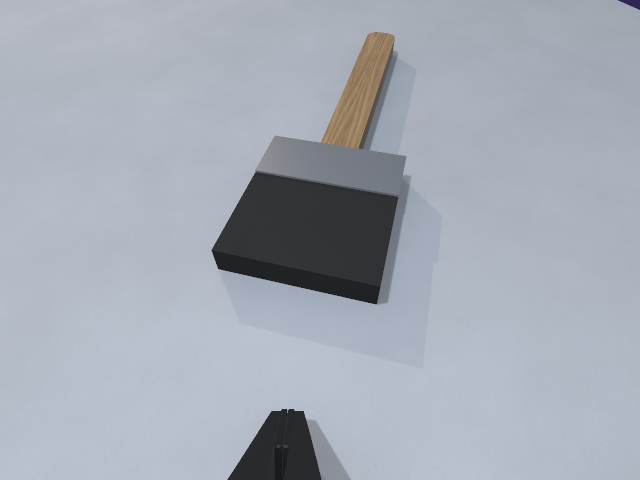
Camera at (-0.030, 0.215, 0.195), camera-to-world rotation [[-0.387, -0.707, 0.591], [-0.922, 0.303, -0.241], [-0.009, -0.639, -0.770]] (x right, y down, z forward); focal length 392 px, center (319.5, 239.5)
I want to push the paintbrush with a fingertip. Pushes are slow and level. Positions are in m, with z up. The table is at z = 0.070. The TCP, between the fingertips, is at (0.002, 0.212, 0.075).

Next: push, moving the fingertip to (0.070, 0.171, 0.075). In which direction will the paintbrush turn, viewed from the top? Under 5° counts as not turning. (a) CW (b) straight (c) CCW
b

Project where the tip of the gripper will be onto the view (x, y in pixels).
(325, 223)

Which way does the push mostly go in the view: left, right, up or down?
up

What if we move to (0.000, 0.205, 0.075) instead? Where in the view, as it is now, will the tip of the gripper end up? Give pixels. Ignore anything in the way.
(313, 426)
